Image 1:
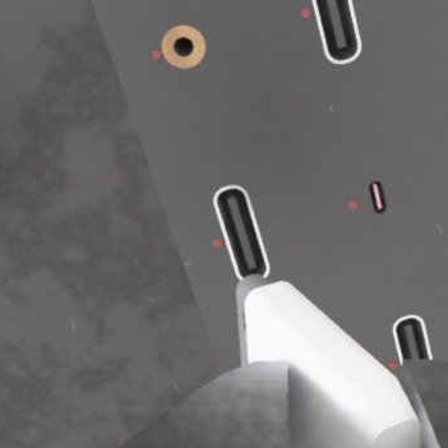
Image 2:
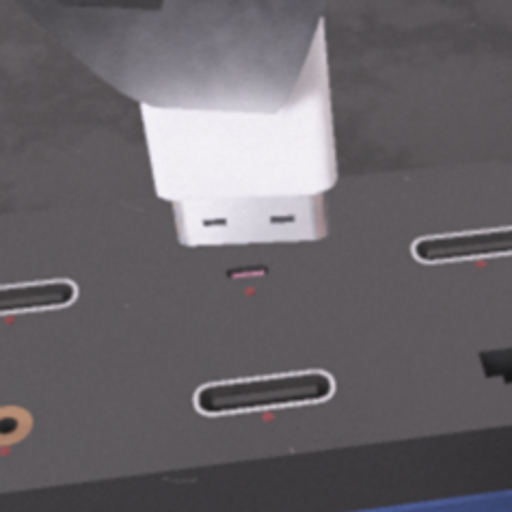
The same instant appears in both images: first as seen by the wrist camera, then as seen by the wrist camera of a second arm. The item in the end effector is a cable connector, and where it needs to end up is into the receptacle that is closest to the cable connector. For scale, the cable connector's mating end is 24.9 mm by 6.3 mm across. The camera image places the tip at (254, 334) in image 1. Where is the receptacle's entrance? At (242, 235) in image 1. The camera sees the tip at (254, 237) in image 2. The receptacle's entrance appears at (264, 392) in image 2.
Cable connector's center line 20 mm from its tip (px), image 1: (303, 391)
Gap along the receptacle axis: 36.8 mm
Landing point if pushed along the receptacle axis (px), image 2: (274, 390)
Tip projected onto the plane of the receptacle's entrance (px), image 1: (245, 241)
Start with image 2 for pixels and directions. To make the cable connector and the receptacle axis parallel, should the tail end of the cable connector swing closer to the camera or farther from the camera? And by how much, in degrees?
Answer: 22° closer
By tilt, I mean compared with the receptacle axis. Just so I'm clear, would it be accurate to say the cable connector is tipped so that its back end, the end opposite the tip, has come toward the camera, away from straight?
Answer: No
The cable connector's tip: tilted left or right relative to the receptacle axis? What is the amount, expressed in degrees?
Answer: 0°
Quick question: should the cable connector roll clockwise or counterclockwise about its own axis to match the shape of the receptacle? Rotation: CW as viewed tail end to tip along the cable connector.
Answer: Counterclockwise
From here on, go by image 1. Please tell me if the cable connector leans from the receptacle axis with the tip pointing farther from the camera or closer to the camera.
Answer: Farther
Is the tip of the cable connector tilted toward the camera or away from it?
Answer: away
